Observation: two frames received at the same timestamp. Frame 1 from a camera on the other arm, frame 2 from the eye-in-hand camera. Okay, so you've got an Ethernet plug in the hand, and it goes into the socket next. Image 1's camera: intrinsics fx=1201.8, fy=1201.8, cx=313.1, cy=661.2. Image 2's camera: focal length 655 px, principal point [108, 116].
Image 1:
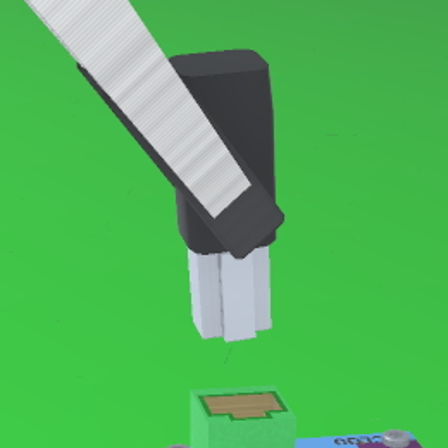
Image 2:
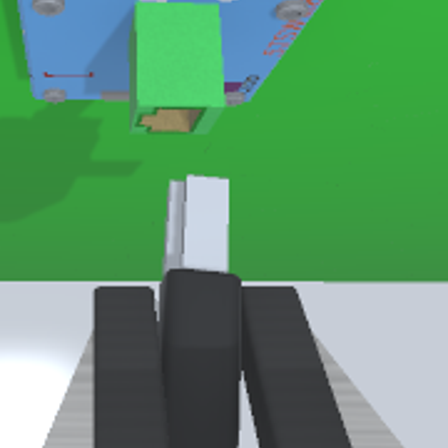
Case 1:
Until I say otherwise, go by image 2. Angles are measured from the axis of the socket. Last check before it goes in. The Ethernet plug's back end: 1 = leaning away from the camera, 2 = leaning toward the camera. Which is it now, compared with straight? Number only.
2
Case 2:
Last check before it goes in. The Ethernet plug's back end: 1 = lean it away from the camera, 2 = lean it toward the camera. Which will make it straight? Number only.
1
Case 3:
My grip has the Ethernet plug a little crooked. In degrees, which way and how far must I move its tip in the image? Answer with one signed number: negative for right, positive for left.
5°
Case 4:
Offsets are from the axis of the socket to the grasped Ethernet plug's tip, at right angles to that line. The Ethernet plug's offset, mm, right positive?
4.2 mm
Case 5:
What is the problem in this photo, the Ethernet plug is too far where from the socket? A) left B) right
B
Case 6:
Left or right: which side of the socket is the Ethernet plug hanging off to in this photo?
right
